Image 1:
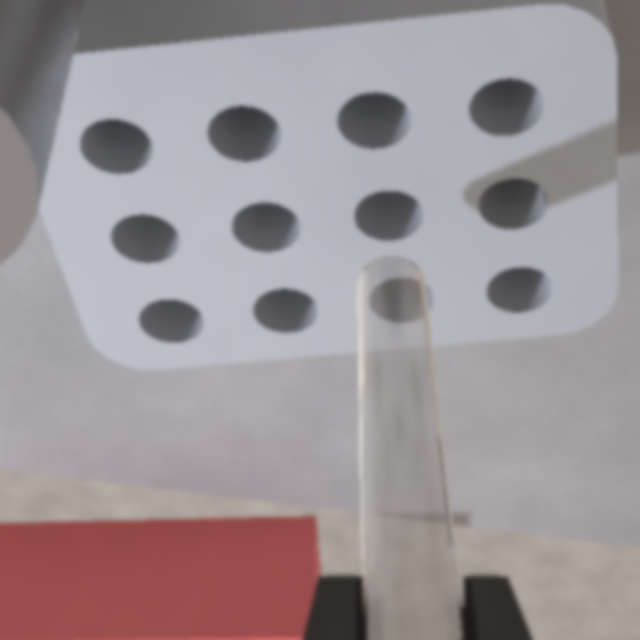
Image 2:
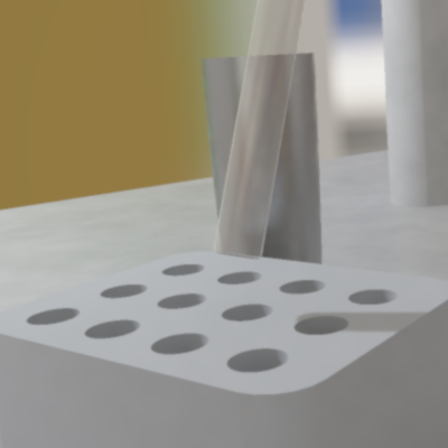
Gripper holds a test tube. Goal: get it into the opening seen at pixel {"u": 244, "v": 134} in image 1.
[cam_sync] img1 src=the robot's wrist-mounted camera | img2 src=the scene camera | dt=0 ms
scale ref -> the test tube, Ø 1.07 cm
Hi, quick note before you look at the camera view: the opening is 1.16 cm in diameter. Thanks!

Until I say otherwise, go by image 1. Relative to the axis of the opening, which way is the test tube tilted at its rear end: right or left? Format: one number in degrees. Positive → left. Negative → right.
+0.6
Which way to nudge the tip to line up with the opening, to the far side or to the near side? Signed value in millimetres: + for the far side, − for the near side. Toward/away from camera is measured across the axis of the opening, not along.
-18.8
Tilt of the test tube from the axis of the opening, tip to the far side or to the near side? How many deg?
Far side, 18.5°
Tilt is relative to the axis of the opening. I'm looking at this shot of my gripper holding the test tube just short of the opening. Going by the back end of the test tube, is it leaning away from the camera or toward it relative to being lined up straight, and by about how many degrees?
Toward the camera, 18.5°
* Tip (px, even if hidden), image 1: (391, 283)
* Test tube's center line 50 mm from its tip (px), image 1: (403, 471)
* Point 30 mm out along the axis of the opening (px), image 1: (231, 272)
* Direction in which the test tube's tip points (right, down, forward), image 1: [0.00, -0.36, 0.93]
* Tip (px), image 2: (237, 255)
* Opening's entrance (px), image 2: (239, 277)
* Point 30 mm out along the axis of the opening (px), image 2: (231, 164)
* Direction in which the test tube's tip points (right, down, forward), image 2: [-0.15, 0.98, -0.13]
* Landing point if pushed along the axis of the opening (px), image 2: (241, 314)
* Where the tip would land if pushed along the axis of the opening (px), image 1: (389, 224)
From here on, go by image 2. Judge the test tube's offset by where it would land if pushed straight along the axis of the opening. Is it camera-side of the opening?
Yes.
